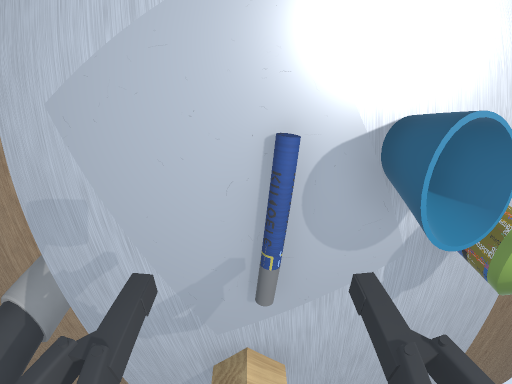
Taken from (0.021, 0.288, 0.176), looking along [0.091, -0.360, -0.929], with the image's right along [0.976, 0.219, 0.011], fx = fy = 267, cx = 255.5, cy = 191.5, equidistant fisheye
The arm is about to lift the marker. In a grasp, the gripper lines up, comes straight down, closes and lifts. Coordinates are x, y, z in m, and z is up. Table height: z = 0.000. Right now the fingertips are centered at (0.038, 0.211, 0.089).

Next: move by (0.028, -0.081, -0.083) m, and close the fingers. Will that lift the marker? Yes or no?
Yes
